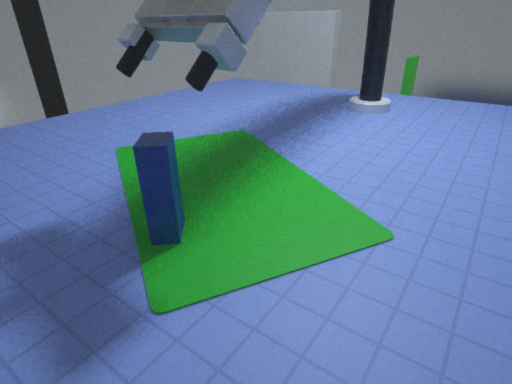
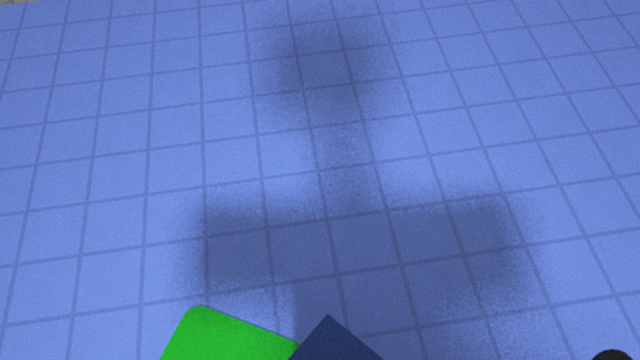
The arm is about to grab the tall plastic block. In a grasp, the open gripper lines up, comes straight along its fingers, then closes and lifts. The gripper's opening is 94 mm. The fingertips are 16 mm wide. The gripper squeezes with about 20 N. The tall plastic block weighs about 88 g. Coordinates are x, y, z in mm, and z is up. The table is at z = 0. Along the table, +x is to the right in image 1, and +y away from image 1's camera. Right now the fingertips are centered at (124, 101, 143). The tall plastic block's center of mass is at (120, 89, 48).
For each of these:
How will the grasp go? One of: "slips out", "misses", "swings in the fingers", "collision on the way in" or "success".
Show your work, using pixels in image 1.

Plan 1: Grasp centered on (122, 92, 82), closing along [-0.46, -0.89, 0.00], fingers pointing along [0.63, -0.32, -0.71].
Open fingertips: (118, 171) and (192, 136)
Their height above the table: 82 mm
Way in: clear.
The fingers overlap it by 25 mm from their tips.
Width at the pads: 46 mm
Once gripped, the pads press on it about 5° from head-on.
Weight: about 88 g
Center of mass: (162, 189)
The pads can hold that.
Answer: success
